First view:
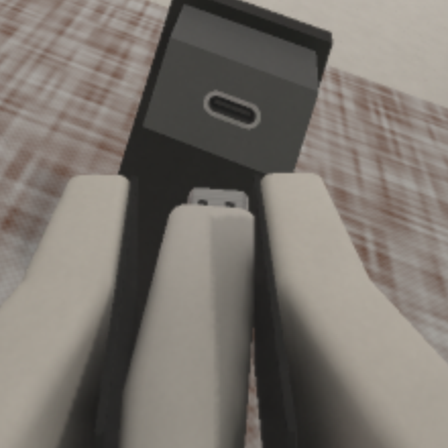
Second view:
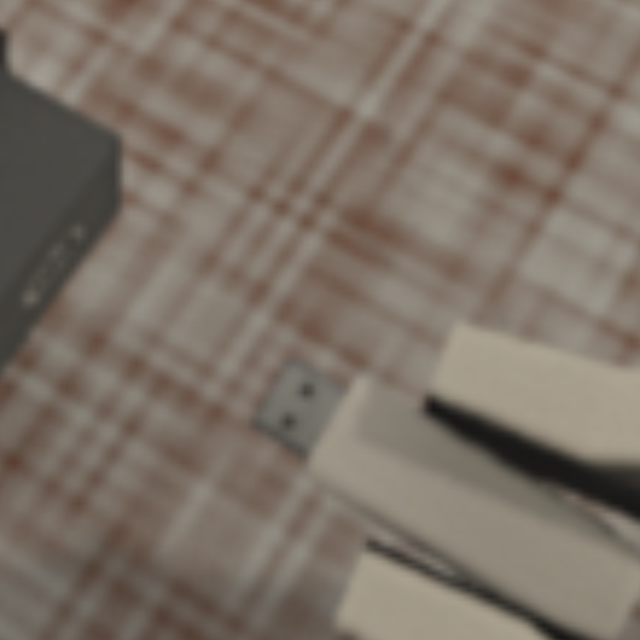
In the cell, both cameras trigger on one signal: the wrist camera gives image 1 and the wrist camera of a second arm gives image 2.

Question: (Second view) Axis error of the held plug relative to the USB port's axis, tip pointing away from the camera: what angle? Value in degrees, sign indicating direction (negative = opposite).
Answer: 0.0
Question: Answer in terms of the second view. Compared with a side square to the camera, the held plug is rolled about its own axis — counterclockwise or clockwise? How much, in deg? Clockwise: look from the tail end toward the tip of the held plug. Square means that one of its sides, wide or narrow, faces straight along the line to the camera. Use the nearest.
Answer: Hard to tell from this view: probably between 14.0° clockwise and 19.0° counterclockwise. A closer look or another angle would help.
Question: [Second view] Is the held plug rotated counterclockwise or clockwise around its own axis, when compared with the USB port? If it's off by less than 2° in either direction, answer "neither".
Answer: counterclockwise
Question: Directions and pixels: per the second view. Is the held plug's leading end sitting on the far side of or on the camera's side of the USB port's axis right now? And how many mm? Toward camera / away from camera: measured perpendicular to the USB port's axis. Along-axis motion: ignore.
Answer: camera's side, 1.1 mm
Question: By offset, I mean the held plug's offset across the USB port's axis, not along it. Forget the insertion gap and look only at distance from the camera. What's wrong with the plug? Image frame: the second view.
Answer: Too close to the camera.
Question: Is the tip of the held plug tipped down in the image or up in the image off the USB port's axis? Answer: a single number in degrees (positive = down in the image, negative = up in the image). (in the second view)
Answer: 0.0
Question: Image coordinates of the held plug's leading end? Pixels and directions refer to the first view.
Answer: [218, 197]
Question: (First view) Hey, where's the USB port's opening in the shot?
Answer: [232, 109]
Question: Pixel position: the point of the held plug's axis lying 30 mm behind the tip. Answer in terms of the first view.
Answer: [187, 390]
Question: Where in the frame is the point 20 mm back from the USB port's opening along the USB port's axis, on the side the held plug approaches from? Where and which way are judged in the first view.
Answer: [220, 177]
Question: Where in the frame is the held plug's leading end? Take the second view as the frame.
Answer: [270, 390]
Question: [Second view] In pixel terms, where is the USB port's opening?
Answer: [53, 264]
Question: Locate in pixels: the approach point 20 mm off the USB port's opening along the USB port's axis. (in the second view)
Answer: [214, 362]
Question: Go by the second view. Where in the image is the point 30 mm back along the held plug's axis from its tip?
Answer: [540, 553]
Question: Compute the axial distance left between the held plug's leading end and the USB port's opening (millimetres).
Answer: 26.6 mm
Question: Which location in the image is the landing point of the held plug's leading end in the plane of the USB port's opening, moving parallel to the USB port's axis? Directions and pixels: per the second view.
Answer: [53, 259]
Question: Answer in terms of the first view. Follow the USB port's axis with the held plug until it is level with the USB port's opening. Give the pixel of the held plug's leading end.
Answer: [234, 103]
